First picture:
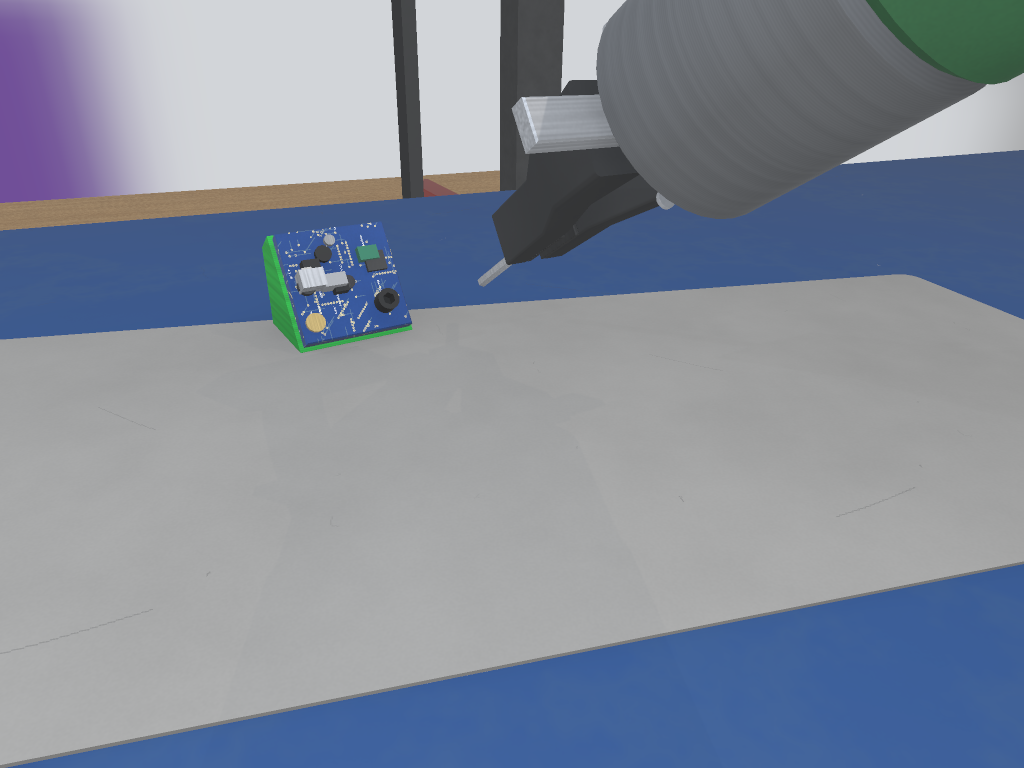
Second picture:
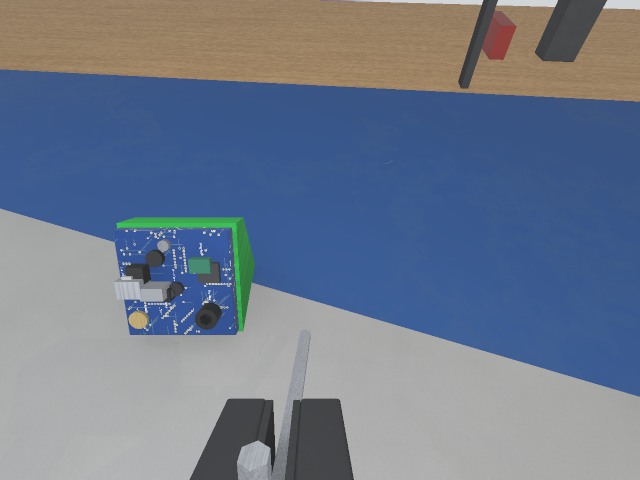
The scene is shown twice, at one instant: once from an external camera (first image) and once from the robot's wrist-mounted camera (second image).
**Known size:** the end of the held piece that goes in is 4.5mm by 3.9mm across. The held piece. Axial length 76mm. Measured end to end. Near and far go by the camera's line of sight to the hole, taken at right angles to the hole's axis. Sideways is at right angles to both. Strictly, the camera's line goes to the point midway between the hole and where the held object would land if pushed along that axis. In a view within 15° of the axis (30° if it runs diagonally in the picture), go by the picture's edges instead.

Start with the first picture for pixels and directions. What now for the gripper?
Tilt the held piece's tail end 2 deg right, pivoting on its tip. Move the held piece 38.4 mm left and 11.3 mm down in the image. Then slide it straight in.
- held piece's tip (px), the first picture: [482, 282]
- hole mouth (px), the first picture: [389, 298]
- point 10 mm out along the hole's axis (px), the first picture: [396, 291]
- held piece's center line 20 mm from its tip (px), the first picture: [500, 266]
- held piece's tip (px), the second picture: [305, 334]
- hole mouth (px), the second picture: [205, 319]
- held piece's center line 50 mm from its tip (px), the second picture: [286, 451]
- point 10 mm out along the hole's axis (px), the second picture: [196, 333]
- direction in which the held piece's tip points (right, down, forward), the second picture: [0.04, -0.24, 0.97]
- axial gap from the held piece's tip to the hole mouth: 7.3 mm
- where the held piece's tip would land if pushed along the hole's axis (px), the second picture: [306, 324]
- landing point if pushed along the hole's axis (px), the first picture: [475, 287]
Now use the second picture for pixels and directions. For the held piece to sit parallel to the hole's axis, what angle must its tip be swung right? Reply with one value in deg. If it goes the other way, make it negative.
-2
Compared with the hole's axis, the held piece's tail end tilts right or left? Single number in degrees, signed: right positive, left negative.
-2
